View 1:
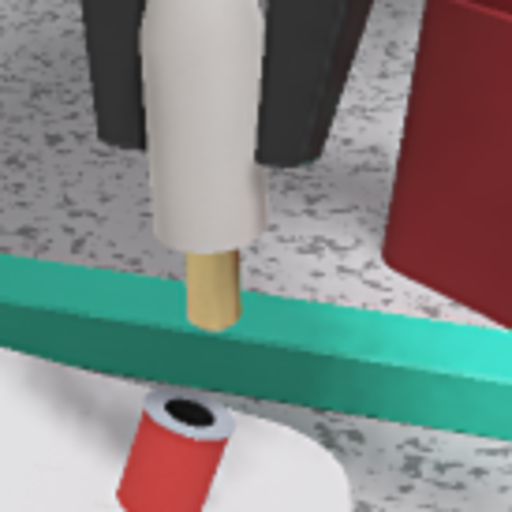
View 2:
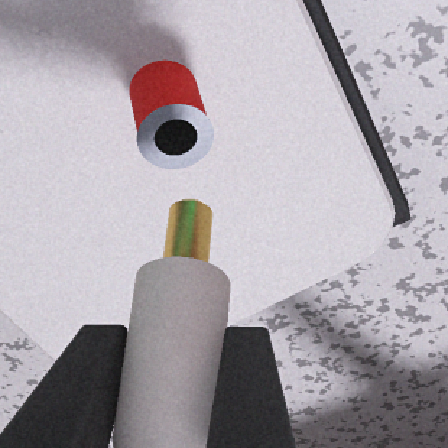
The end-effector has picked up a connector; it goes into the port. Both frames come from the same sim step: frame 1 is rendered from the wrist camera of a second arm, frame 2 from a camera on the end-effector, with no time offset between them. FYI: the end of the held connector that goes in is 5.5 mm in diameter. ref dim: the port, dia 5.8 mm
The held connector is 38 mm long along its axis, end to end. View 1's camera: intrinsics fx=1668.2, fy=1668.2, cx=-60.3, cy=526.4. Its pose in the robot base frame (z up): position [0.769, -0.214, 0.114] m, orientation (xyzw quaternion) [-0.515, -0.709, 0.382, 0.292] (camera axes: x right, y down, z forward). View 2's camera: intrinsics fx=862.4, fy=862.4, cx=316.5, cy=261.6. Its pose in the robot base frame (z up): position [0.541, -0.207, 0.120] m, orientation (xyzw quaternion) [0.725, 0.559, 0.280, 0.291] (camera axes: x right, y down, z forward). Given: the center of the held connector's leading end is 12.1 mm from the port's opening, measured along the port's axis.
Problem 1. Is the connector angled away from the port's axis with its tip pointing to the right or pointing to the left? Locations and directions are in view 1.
right
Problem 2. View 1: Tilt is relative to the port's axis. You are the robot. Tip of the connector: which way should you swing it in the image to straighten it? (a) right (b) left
b
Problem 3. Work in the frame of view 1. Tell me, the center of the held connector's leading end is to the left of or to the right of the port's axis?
left
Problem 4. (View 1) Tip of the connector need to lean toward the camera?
Yes
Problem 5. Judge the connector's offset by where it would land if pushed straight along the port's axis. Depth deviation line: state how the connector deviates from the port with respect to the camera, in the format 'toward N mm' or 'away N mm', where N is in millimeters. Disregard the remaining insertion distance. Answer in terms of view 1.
toward 2.3 mm
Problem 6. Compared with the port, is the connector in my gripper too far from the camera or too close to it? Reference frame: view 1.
It's too close to the camera.
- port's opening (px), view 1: (189,413)
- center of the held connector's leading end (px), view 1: (215,320)
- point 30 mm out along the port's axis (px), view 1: (280,152)
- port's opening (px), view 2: (175,137)
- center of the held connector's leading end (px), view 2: (191,207)
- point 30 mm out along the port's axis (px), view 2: (216,291)
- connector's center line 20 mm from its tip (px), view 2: (175,350)
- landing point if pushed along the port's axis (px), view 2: (177,152)
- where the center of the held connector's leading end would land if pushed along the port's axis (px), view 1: (180,420)
